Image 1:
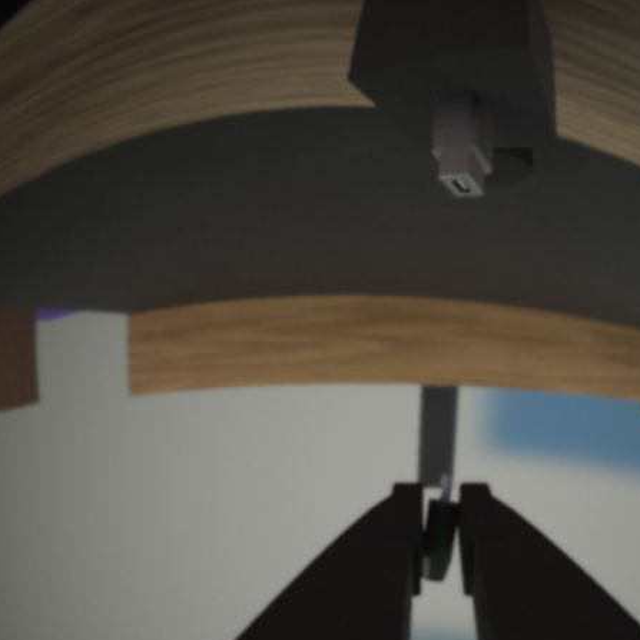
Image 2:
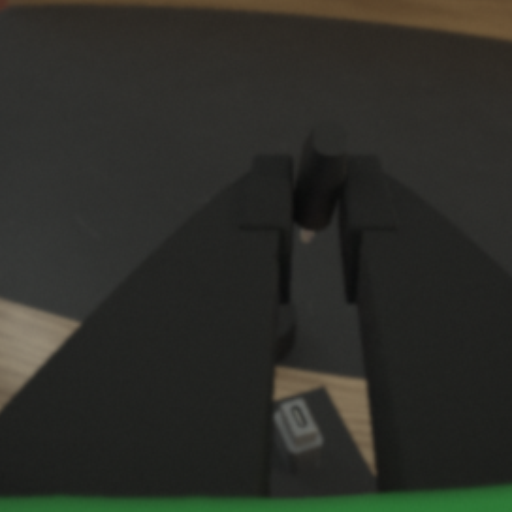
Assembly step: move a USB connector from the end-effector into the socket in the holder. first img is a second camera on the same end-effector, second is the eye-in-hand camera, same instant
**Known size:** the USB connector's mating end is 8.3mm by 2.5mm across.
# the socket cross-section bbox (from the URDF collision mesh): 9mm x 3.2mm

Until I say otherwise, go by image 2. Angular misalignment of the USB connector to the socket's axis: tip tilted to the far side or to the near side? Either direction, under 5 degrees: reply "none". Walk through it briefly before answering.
If it were straight, the USB connector would be seen about 52° from end-on
It's seen about 36° from end-on
Its back end leans 52 - 36 = 16° to the near side, so its tip points to the far side
Answer: far side
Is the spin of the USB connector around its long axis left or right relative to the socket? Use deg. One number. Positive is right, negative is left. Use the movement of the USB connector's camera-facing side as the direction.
-22
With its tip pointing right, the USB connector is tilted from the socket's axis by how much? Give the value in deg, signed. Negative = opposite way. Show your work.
Tip at (306, 227)
20 mm back along its center line: (322, 168)
If it were straight, that would be at (311, 149)
The difference has a component of 11.6 px right
At about 5.1 px/mm, that's 11.6 / 5.1 = 2.3 mm
Its back end leans asin(2.3 / 20) = 7° that way, so its tip points left
Answer: -7
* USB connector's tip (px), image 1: (448, 475)
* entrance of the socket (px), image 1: (461, 186)
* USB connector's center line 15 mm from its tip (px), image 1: (440, 530)
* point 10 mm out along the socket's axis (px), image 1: (459, 220)
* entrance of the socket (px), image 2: (298, 416)
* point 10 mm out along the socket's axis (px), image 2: (299, 400)
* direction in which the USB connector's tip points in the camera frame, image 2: [-0.16, 0.66, 0.73]
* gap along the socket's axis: 77.3 mm
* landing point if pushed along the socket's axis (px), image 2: (296, 412)
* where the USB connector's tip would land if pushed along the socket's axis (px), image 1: (463, 189)
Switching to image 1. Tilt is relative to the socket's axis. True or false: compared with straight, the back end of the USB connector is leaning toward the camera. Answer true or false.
true
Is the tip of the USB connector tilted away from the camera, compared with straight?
Yes
